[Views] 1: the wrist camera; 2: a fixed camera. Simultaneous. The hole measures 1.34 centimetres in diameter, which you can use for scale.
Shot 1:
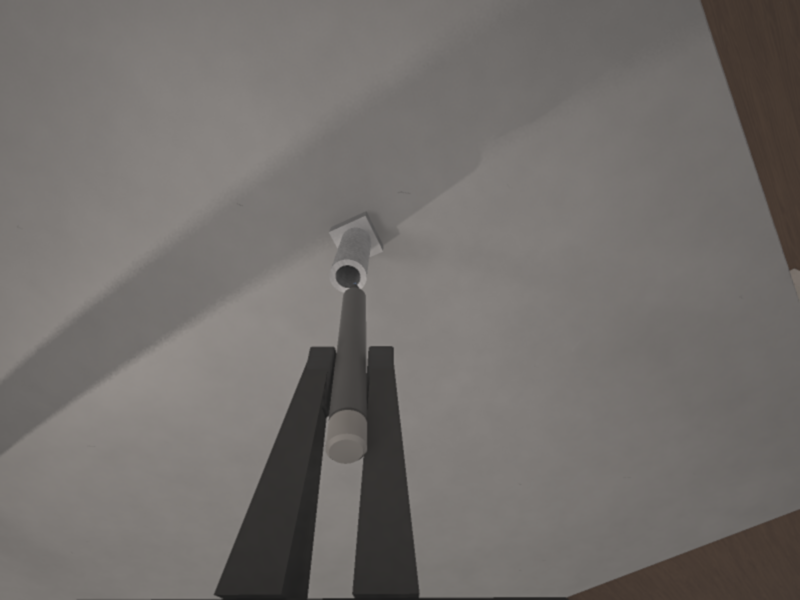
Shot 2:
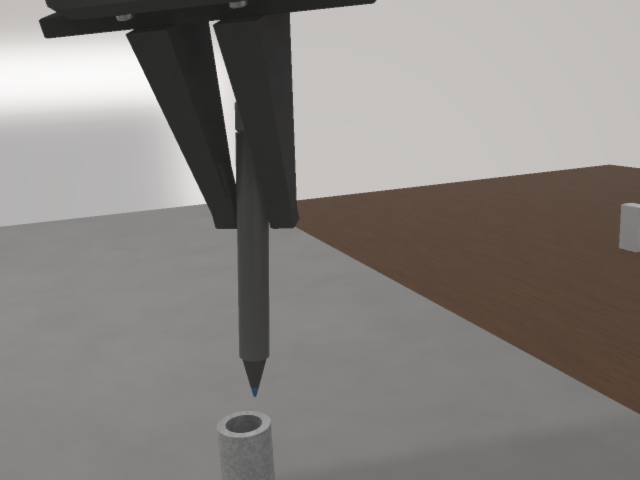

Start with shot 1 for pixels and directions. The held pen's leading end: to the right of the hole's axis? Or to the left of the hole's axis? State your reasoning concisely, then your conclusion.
Leading end at (355,283), hole at (348,276)
Gap along the axis ≈ 10.8 mm
Pushed straight in, it lands at (356,274)
Its miss has a component of 8.3 px to the right
Scale that way ≈ 1.91 px/mm
Offset = 8.3 / 1.91 = 4.3 mm
Answer: Right
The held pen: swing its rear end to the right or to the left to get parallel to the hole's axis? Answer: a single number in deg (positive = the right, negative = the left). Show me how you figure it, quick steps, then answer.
Leading end at (355,283)
50 mm back along its center line: (352,337)
If it were straight, that would be at (344,339)
The difference has a component of 7.1 px to the right
At about 2.6 px/mm, that's 7.1 / 2.6 = 2.7 mm
Its rear end leans asin(2.7 / 50) = 3° that way, so its leading end points to the left
Answer: -3
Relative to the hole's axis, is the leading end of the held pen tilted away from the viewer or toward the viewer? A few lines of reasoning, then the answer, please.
Leading end at (355,283)
50 mm back along its center line: (352,337)
If it were straight, that would be at (344,339)
The difference has a component of 3.2 px toward the viewer
At about 2.15 px/mm, that's 3.2 / 2.15 = 1.5 mm
Its rear end leans asin(1.5 / 50) = 2° that way, so its leading end points away from the viewer
Answer: Away
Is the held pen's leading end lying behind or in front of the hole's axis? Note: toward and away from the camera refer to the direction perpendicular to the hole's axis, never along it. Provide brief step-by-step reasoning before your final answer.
Shot 1: leading end at (355,283), hole at (348,276)
Shot 2: leading end at (254,396), hole at (243,423)
Let g be the gap along the axis, d the offset away from shot 1's camera, and s the offset to the right in shot 1
s ≈ 4.3 mm
In shot 1 it looks 2.5 mm out along the axis: 0.43 g + 0.9 d - 0.02 s = 2.5
In shot 2 it looks 9.1 mm out along the axis: 0.88 g - 0.36 d - 0.3 s = 9.1
Solving: g = 10.9 mm, d = -2.3 mm
Answer: In front
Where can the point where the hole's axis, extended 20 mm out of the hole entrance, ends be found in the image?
(343,293)
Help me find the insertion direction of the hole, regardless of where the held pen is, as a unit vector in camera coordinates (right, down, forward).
[-0.02, -0.47, 0.88]
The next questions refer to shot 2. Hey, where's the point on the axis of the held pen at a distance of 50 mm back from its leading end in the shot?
(253,262)
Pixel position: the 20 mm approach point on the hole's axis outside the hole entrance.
(239,372)
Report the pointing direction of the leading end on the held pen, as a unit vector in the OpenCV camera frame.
[-0.01, 0.97, 0.23]
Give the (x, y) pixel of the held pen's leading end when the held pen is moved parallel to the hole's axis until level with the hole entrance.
(257,423)
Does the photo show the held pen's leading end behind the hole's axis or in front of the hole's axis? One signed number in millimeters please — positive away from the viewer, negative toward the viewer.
-1.0
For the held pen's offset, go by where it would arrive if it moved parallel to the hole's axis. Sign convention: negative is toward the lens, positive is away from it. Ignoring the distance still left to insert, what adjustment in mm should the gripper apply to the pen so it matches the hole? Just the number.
1.0
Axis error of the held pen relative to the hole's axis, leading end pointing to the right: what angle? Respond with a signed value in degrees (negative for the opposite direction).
-3
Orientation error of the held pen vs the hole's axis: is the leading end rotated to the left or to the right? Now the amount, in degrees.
Left, 3 degrees
